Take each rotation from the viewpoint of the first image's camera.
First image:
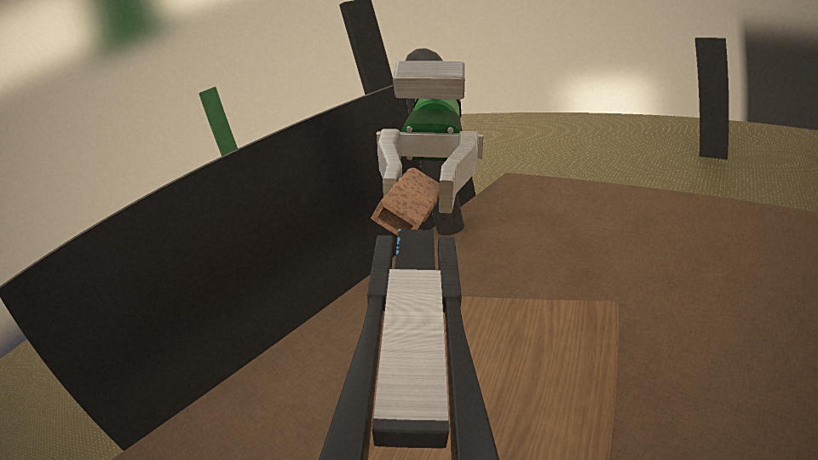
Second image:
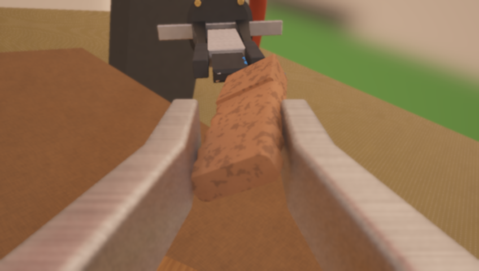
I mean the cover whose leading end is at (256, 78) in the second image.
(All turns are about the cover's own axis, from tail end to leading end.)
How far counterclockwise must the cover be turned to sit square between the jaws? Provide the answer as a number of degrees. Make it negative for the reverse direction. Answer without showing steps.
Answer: 29
